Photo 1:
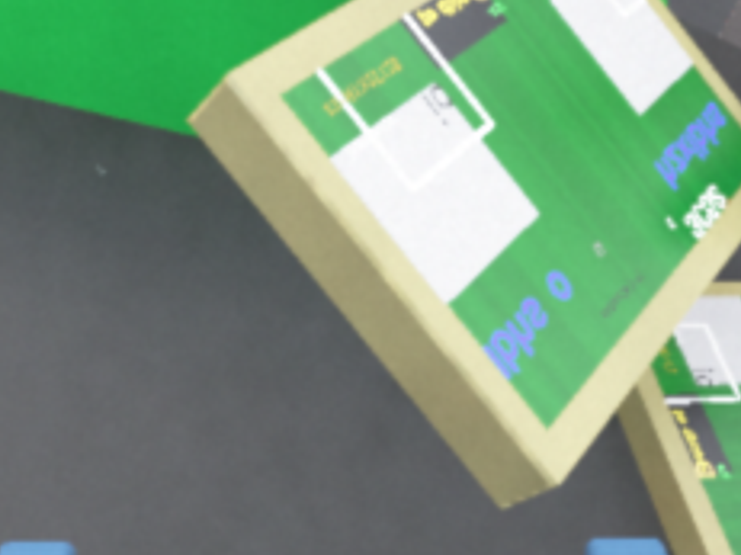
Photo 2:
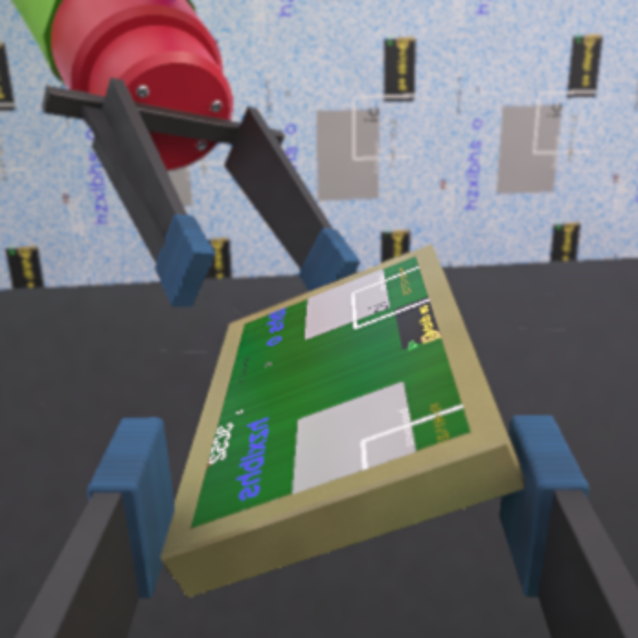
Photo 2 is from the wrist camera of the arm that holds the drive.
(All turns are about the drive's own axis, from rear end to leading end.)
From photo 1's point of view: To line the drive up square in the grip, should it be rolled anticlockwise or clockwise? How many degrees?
Anticlockwise, 23°
